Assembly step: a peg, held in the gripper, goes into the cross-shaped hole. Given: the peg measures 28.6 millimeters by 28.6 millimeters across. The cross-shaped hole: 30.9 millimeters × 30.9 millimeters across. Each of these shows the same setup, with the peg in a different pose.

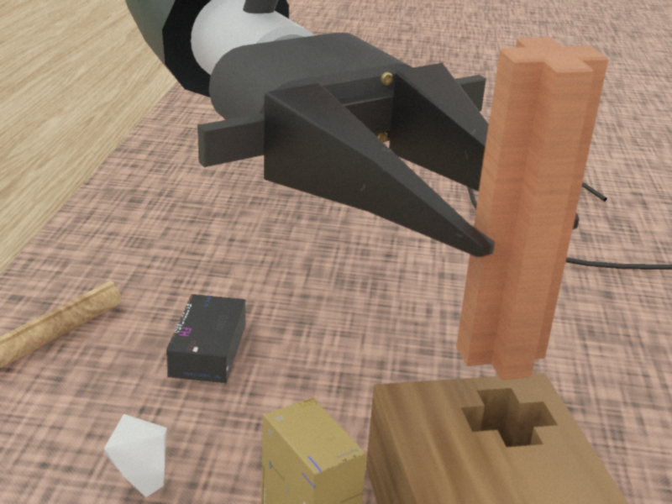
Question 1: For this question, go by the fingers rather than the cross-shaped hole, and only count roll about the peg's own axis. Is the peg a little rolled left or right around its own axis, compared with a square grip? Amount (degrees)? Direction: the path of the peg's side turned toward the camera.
left, 18.7°
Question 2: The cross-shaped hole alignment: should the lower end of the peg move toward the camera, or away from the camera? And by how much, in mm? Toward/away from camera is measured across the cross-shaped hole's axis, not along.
toward, 9 mm
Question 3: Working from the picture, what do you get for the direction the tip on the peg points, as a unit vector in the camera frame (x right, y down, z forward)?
[-0.05, 0.86, 0.51]
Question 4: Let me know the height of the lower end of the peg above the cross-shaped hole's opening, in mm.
19 mm

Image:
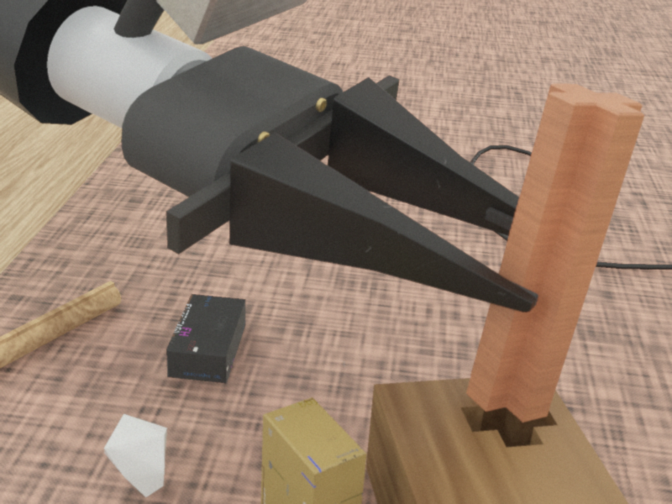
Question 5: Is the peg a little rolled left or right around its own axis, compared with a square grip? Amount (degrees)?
left, 25.4°
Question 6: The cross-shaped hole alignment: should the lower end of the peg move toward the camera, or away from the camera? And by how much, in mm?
toward, 4 mm
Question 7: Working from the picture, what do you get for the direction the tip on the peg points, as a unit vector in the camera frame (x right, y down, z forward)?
[-0.17, 0.89, 0.42]
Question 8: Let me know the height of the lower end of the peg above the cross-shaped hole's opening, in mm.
5 mm

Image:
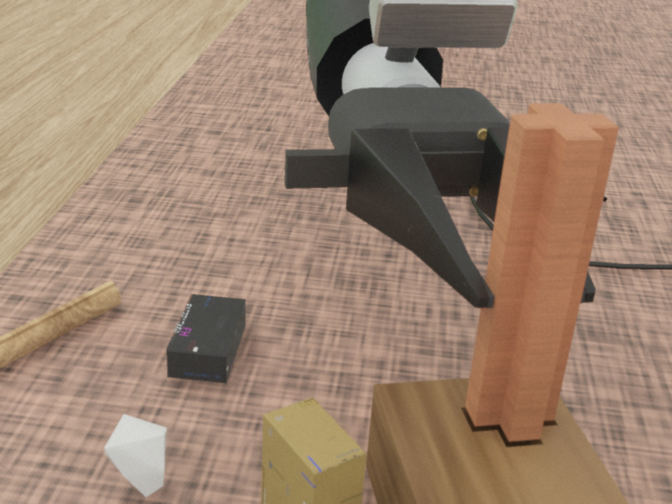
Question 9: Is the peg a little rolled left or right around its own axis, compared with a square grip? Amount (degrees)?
0.0°
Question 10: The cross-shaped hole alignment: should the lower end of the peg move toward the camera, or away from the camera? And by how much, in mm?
0 mm
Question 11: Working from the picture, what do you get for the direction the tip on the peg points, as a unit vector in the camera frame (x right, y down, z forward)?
[-0.06, 0.88, 0.48]
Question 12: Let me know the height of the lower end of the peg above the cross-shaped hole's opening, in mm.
1 mm

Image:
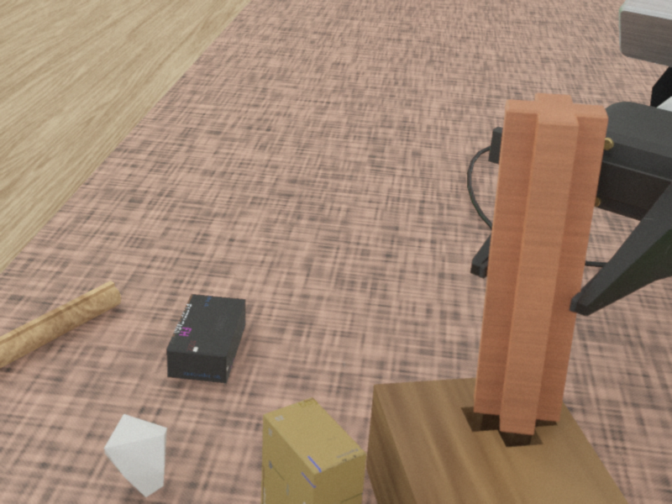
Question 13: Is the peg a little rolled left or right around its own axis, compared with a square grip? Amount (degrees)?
right, 26.6°
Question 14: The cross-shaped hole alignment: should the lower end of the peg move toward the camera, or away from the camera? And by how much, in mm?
toward, 1 mm
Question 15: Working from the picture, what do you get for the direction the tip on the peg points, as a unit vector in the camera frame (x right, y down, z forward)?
[-0.02, 0.89, 0.45]
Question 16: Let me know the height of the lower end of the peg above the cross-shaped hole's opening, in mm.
3 mm

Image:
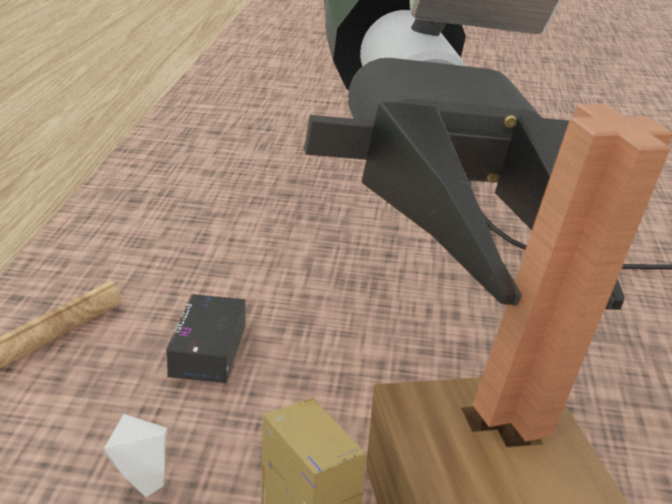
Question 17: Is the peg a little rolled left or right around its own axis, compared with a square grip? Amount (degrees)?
right, 13.1°
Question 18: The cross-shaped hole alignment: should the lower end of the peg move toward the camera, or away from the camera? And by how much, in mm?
away, 2 mm
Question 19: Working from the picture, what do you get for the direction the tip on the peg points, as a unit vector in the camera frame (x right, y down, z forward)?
[-0.18, 0.84, 0.52]
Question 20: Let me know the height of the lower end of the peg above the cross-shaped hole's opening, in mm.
4 mm

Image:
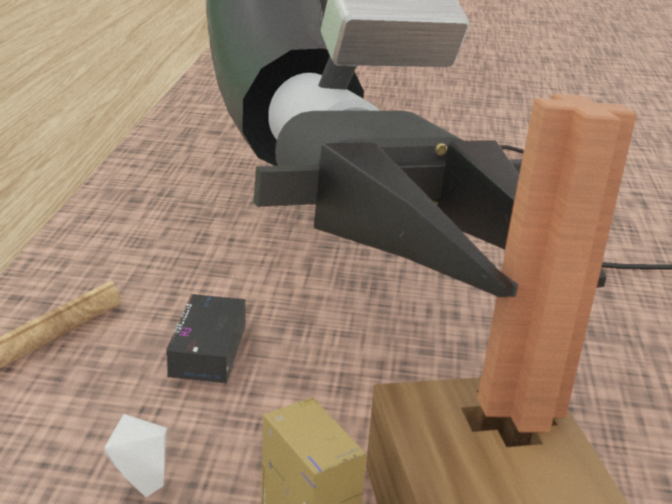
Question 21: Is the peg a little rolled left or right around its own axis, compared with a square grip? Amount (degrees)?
left, 16.7°
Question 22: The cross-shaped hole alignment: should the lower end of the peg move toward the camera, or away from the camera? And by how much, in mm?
toward, 3 mm
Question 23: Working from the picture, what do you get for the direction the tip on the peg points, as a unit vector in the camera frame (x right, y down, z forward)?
[-0.10, 0.92, 0.38]
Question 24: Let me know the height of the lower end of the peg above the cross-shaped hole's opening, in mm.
2 mm

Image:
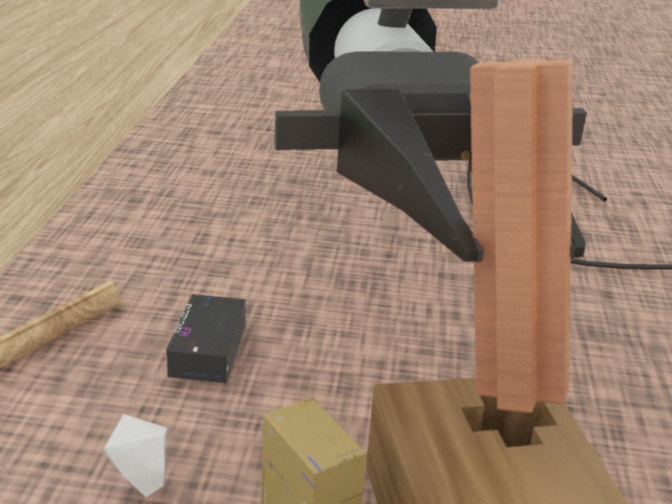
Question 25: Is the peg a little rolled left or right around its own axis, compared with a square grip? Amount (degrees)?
left, 32.3°
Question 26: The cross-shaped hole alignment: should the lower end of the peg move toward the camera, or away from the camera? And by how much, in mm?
away, 7 mm
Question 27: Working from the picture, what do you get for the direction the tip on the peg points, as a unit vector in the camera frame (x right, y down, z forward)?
[0.06, 0.96, 0.27]
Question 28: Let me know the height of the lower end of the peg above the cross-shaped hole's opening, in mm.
15 mm

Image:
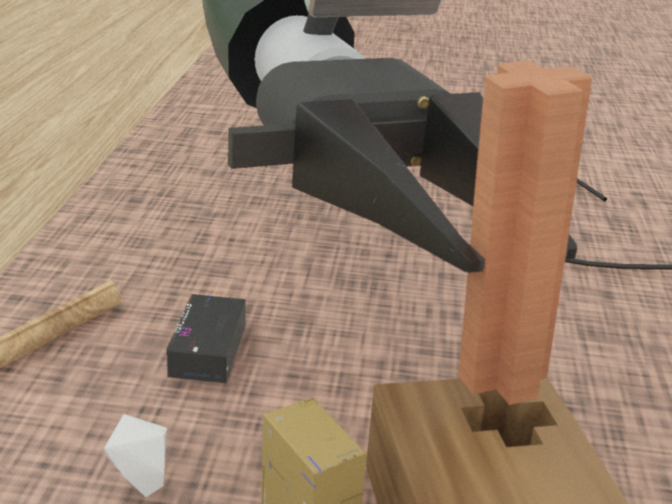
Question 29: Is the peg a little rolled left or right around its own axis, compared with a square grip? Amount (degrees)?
left, 2.0°
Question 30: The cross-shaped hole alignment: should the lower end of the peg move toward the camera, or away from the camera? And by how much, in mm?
toward, 4 mm
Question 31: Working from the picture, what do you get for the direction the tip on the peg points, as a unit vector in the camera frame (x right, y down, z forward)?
[-0.01, 0.87, 0.48]
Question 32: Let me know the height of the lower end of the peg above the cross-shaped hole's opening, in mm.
12 mm
